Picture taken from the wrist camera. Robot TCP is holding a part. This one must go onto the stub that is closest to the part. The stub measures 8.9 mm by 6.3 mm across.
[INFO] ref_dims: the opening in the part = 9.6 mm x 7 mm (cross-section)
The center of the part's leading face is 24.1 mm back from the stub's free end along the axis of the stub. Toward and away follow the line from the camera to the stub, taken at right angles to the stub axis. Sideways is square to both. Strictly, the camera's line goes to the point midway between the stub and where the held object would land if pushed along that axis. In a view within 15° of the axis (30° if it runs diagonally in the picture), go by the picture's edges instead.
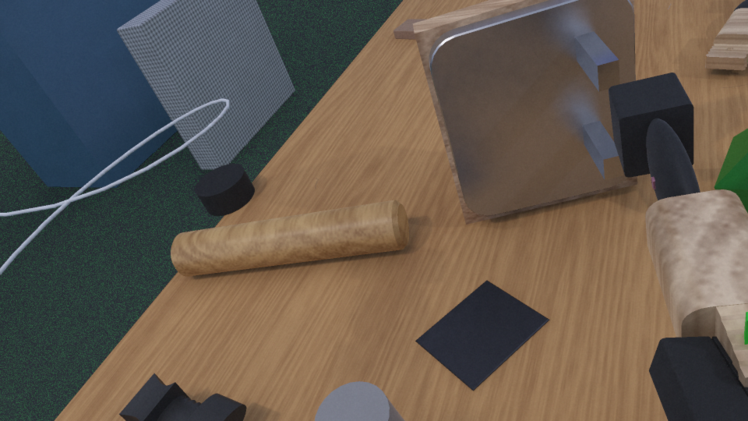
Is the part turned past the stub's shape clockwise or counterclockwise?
counterclockwise
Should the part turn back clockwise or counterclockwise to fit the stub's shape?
clockwise
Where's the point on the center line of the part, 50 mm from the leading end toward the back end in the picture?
[697, 239]
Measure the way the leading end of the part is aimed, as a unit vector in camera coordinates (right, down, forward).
[0.15, -0.66, 0.74]
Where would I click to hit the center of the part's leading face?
[643, 109]
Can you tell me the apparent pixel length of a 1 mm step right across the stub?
3.7
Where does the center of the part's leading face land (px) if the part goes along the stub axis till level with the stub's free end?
[612, 71]
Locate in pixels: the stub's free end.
[608, 76]
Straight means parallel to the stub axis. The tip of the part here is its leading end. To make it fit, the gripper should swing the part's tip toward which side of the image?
Left
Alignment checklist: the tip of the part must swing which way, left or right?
left
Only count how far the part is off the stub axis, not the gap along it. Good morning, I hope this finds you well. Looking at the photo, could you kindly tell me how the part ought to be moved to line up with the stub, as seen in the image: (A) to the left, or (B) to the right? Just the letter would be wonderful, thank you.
A
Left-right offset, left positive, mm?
-1.5 mm
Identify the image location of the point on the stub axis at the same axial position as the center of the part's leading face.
[639, 114]
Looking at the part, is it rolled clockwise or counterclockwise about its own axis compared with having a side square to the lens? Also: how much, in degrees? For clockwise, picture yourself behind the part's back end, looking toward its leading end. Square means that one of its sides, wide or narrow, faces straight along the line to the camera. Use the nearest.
Clockwise, 14°
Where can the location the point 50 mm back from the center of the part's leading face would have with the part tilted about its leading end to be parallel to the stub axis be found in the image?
[742, 229]
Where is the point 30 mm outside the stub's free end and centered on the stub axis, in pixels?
[647, 124]
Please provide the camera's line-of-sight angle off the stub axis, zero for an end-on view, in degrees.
33°
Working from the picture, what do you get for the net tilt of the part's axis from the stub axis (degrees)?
9°
